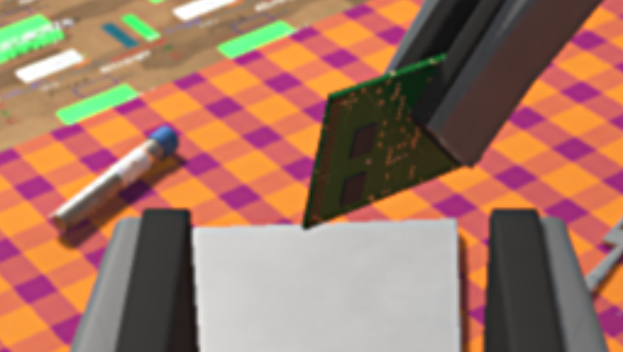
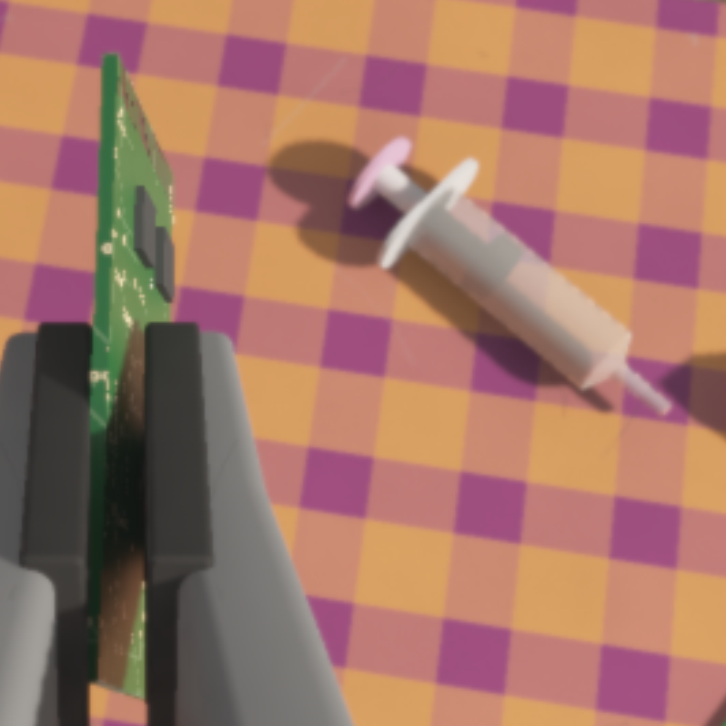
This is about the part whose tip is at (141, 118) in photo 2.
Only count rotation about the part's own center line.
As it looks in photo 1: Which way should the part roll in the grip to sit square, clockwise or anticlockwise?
anticlockwise
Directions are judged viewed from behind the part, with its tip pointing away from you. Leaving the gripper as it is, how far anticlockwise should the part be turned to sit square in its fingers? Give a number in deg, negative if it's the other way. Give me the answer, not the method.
-10
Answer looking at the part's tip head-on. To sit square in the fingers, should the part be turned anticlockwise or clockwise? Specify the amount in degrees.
10° anticlockwise
